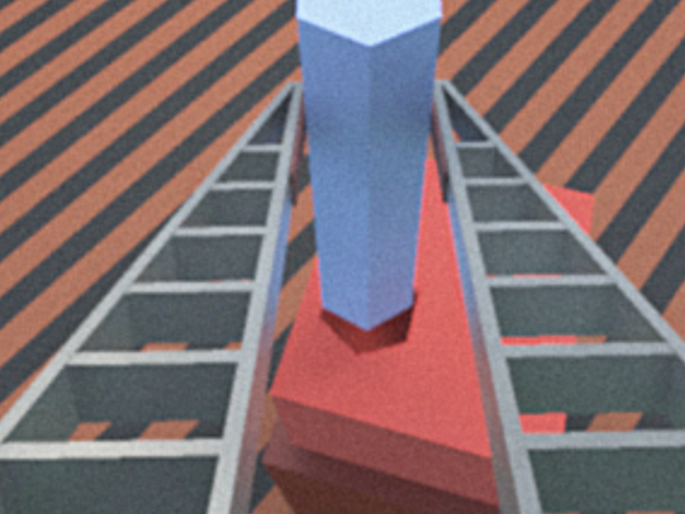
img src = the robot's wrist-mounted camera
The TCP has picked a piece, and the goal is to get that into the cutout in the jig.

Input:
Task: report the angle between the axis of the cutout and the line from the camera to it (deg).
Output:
21
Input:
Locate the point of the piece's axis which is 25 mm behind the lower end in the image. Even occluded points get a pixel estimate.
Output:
(366, 235)
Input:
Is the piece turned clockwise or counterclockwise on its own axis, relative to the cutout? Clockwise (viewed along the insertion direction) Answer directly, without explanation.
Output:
counterclockwise
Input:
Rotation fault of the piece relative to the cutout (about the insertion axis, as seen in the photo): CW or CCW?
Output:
CCW
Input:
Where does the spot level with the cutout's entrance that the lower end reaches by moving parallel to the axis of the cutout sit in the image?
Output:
(368, 312)
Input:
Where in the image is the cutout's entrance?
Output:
(370, 306)
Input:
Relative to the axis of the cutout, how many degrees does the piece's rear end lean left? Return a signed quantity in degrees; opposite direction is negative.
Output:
-2
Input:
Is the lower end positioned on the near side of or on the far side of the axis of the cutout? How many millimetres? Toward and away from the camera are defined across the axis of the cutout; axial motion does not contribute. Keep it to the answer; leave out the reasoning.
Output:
2.1 mm to the near side
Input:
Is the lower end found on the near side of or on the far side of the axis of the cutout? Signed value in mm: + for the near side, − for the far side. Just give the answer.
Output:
+2.1
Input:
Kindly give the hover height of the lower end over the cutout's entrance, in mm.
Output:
23.5
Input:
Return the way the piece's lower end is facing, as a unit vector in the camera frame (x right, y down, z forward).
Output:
[-0.01, 0.66, 0.75]
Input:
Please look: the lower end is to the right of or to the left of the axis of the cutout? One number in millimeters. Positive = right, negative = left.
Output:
-0.8
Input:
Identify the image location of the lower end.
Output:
(366, 282)
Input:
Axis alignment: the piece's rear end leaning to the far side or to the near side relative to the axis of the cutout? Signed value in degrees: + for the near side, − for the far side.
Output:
-5
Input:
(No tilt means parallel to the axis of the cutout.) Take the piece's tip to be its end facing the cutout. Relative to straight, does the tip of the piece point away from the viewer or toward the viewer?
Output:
toward
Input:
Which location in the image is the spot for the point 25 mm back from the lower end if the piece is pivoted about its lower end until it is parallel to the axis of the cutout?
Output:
(363, 243)
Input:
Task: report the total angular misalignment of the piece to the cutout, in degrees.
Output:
5
